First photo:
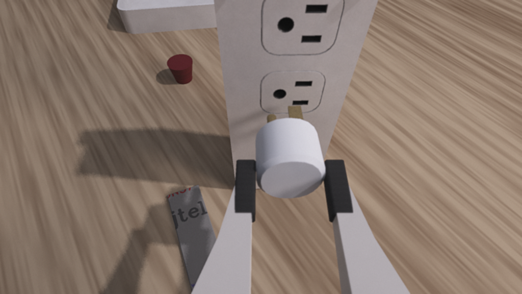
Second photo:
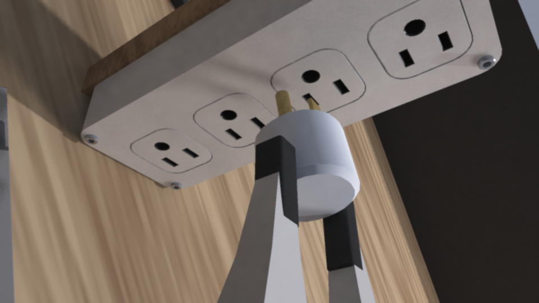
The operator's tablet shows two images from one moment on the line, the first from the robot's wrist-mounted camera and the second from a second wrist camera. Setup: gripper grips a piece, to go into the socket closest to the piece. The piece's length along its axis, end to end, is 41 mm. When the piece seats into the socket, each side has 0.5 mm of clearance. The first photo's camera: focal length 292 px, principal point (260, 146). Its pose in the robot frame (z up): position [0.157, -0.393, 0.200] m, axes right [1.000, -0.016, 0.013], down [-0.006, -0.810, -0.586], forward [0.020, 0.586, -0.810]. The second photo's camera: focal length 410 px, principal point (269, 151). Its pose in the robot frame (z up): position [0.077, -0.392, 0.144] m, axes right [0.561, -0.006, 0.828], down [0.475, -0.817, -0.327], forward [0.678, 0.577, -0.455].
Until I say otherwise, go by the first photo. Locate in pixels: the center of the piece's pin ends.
(283, 116)

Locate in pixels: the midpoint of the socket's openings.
(291, 93)

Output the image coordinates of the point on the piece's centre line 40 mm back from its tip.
(290, 180)

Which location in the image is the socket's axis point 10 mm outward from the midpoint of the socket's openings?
(293, 108)

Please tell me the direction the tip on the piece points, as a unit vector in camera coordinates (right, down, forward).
[-0.03, -0.73, 0.69]

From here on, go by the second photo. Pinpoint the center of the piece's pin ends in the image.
(290, 103)

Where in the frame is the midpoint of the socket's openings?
(318, 86)

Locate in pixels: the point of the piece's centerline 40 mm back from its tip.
(311, 198)

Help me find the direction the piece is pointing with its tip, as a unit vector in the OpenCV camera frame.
[-0.12, -0.77, 0.62]

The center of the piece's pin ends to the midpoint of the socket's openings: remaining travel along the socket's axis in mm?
6 mm

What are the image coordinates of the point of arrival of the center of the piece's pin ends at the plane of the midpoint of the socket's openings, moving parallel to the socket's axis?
(290, 90)

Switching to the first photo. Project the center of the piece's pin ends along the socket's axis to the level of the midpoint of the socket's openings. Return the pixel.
(282, 107)

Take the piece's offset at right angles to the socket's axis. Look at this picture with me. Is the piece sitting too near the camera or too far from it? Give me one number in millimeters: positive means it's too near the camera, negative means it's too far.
-9 mm

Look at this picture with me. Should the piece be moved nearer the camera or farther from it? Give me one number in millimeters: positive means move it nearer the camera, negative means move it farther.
+9 mm

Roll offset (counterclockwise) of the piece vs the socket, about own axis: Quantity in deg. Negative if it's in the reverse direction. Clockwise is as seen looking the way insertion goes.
1

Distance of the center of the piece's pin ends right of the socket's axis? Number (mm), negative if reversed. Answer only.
-6

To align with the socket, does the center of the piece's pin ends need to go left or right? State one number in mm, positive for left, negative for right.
-6

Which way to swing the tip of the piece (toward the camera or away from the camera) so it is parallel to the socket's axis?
Toward

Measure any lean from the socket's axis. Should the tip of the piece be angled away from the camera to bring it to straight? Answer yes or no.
no
